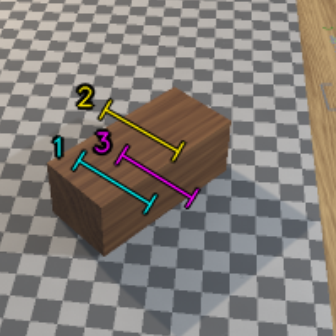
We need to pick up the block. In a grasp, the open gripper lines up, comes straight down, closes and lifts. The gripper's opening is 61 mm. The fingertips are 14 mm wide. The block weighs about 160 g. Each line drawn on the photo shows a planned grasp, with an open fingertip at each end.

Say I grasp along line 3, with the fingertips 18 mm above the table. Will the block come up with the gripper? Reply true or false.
false
